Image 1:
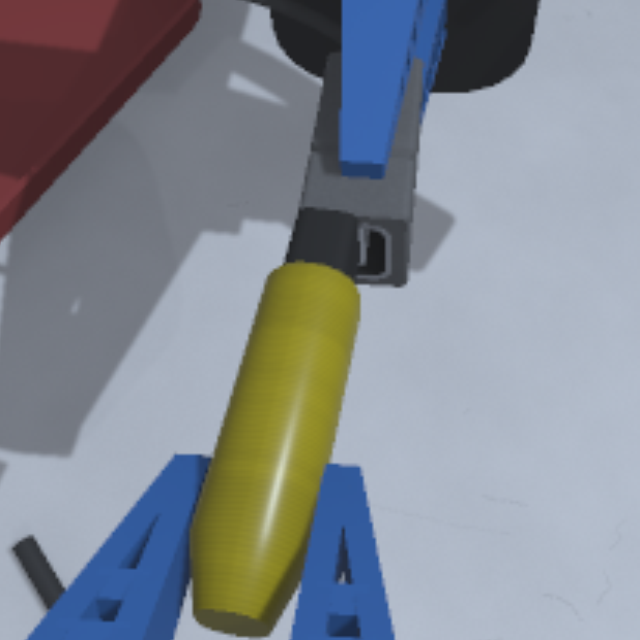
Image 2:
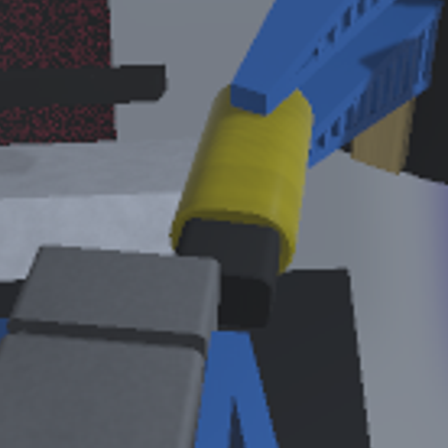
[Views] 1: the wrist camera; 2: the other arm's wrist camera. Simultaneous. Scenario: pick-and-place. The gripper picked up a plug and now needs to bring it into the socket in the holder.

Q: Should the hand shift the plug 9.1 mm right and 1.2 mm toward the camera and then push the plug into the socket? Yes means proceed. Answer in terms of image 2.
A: No. That move goes the wrong way. Tilt the plug's rear end 3° left and 4° toward the camera, pivoting on its leading end. Shift the plug 9.1 mm left and 1.2 mm toward the camera. Then guide it straight in.
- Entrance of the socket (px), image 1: (355, 252)
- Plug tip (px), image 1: (330, 236)
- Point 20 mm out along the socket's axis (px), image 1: (336, 396)
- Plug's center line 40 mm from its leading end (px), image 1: (240, 590)
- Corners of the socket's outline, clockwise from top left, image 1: (323, 225), (385, 229), (385, 276), (328, 272)
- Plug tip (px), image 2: (218, 299)
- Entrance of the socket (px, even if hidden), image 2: (130, 299)
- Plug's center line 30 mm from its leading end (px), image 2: (255, 141)
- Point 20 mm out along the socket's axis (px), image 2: (165, 172)
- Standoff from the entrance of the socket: 3.2 mm
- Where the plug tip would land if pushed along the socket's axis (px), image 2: (214, 323)
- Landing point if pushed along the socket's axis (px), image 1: (333, 214)
